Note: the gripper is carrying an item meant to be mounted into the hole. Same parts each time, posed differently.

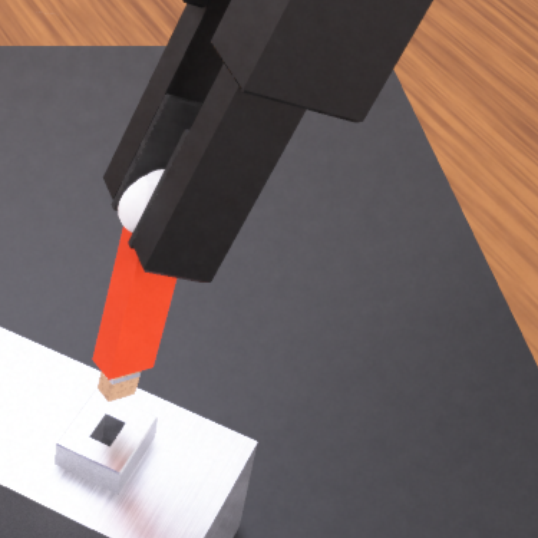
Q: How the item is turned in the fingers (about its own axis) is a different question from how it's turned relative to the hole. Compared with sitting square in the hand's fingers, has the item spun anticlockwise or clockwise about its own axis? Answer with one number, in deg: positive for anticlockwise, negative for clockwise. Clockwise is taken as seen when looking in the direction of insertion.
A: 17
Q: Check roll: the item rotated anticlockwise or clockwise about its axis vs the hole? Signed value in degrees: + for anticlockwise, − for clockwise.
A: -31
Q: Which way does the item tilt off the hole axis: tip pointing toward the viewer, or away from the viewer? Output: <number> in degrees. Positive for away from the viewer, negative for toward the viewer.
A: -7
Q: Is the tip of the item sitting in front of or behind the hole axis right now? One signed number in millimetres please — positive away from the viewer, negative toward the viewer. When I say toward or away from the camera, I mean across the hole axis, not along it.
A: 3
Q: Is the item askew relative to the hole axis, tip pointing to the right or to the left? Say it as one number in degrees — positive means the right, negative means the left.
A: -6

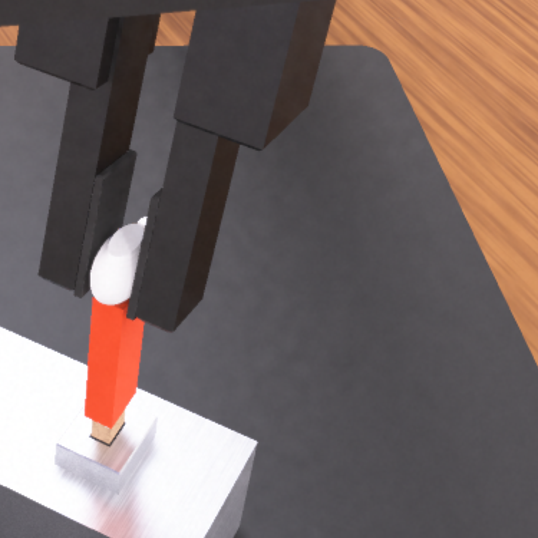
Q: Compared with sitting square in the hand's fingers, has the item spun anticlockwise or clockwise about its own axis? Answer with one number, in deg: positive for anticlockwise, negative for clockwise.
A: 0
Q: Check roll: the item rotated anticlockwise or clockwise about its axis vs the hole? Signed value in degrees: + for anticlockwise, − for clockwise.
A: 0
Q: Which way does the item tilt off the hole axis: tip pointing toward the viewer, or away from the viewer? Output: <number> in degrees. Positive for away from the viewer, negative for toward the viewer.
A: 0
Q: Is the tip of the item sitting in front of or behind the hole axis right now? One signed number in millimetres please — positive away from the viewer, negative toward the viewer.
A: 0
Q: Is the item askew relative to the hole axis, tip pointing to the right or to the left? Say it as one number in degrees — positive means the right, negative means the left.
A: 0
